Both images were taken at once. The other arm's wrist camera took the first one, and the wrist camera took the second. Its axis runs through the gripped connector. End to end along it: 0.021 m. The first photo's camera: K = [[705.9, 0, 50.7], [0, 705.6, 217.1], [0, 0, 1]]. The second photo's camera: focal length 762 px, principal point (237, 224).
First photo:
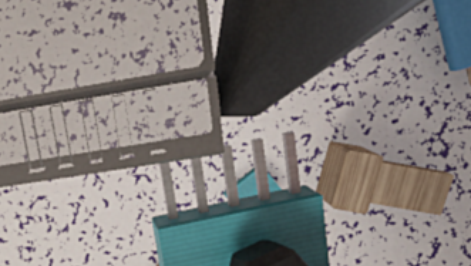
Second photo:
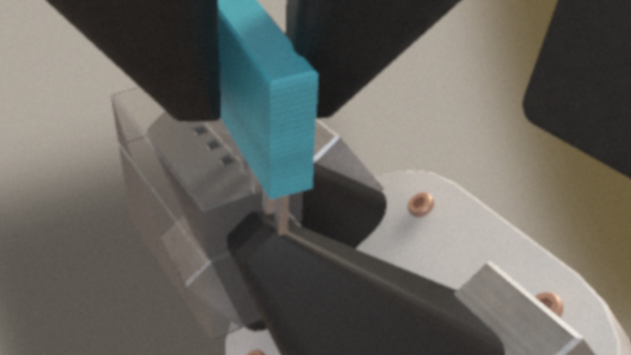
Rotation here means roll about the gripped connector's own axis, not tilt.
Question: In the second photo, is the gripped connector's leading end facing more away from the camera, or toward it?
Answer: Away

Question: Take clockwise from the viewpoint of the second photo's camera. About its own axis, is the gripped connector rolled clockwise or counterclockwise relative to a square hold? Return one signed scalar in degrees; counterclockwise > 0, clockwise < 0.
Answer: 19.0

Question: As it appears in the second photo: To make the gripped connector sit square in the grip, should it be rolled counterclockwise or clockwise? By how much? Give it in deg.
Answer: Clockwise, 19.0 degrees
